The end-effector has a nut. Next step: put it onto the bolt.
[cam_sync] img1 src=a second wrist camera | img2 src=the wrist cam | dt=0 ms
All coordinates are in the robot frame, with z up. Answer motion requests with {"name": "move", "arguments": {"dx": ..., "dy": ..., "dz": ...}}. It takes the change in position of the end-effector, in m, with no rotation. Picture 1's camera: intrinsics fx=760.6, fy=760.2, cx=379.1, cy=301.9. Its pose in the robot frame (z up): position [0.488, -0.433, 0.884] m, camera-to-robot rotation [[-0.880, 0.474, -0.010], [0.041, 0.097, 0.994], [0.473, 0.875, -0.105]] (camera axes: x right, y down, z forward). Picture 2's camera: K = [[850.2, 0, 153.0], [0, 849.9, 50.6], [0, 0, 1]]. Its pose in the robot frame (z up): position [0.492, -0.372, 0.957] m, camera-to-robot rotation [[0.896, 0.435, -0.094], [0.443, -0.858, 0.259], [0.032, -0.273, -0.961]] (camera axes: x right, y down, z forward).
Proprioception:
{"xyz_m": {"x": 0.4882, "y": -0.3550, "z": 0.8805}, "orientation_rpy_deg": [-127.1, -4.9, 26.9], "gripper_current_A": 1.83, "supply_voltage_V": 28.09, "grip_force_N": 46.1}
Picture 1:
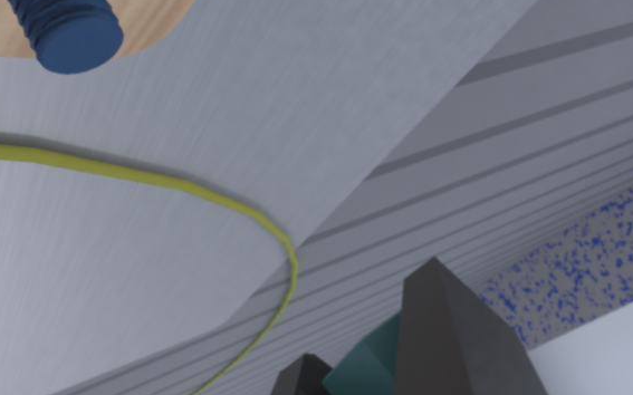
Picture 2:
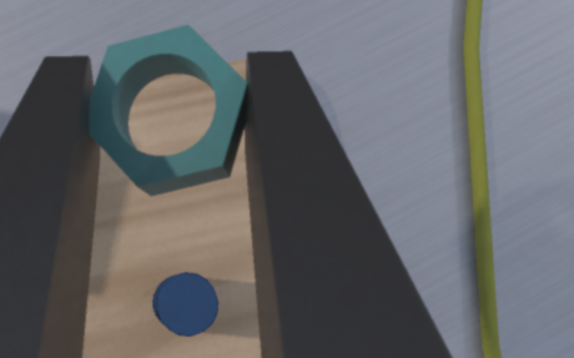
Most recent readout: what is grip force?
46.1 N
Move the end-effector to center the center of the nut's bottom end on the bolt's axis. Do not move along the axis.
{"name": "move", "arguments": {"dx": 0.0105, "dy": -0.0136, "dz": 0.0000}}
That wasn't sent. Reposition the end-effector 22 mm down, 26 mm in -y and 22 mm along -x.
{"name": "move", "arguments": {"dx": -0.0220, "dy": -0.0260, "dz": -0.0220}}
